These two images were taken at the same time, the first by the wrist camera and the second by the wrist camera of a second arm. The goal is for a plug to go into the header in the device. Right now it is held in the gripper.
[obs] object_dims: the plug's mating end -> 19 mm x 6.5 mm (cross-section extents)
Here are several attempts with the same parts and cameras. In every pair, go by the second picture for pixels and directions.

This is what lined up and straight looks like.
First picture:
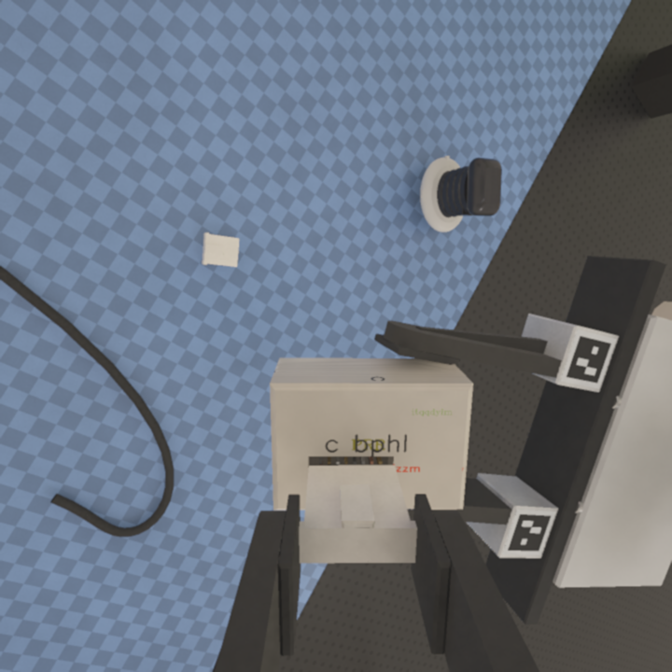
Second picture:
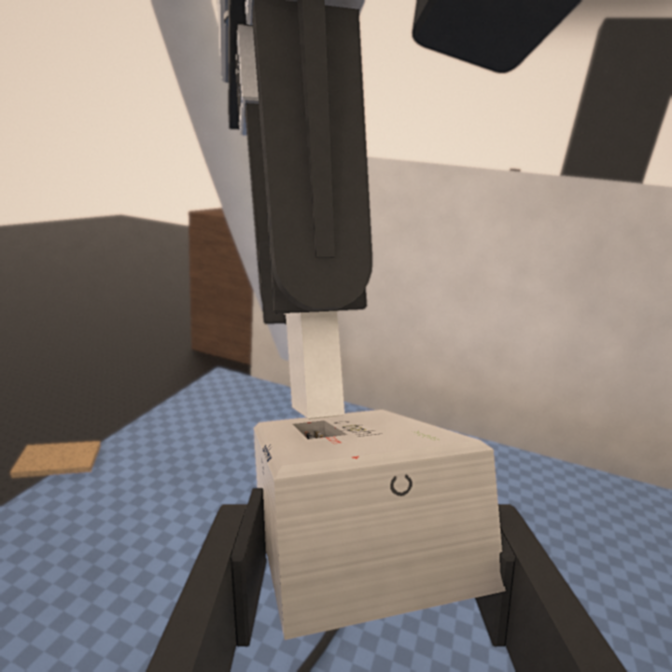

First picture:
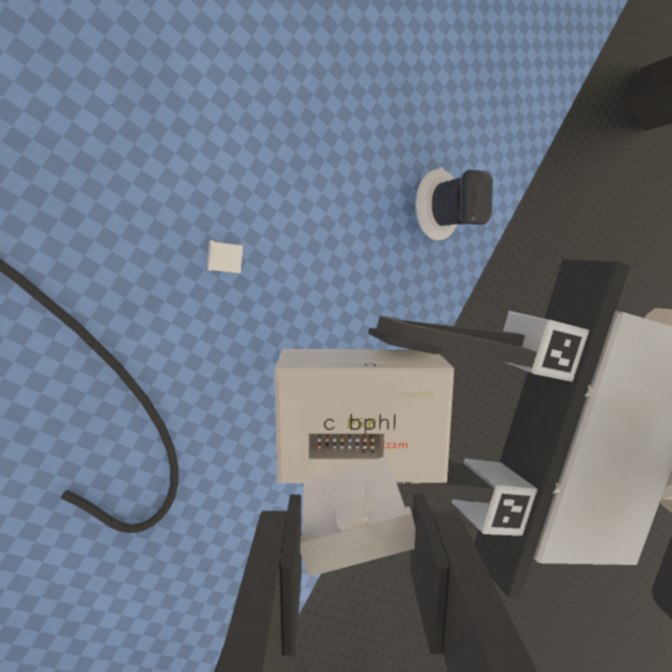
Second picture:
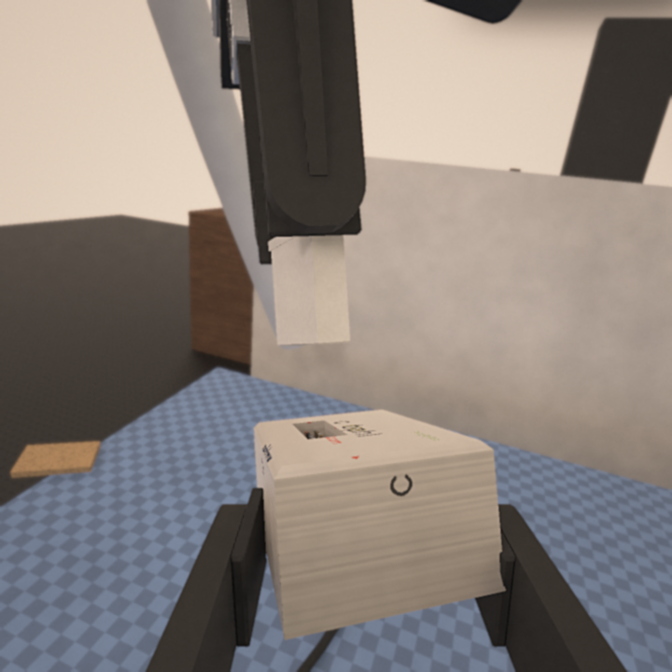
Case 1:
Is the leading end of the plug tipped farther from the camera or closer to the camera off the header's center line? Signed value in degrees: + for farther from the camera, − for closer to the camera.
+2
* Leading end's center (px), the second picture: x=311, y=344
